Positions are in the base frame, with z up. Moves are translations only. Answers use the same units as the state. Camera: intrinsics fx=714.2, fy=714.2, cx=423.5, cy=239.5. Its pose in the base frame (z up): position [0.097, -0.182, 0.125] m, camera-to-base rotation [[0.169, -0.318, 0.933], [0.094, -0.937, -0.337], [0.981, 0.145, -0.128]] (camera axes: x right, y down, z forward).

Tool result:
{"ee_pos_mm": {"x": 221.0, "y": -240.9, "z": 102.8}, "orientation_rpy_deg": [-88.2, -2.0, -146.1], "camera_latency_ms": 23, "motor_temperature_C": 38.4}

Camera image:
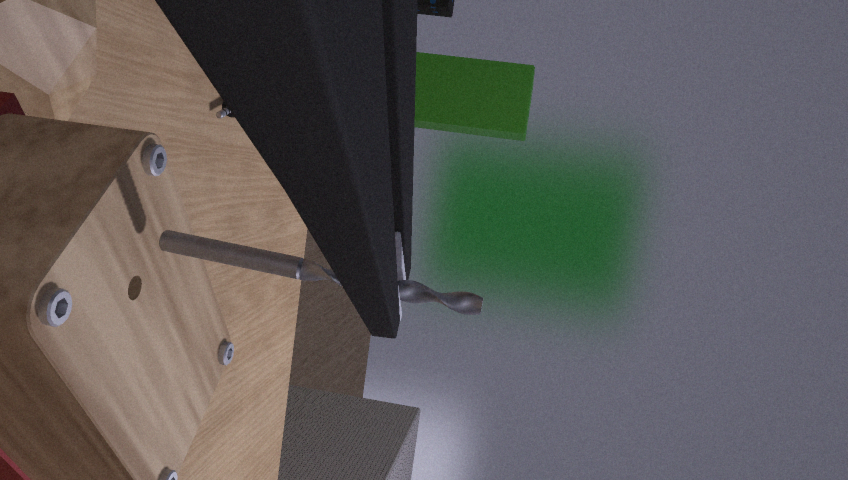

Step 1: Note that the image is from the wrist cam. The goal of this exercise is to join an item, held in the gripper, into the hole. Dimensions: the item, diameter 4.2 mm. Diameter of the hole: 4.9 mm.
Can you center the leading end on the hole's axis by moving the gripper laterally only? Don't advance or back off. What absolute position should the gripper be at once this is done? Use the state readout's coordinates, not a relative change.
{"x": 216.6, "y": -249.9, "z": 102.8}
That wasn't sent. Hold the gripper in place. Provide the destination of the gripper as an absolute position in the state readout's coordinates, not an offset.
{"x": 221.0, "y": -240.9, "z": 102.8}
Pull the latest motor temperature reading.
38.4 C
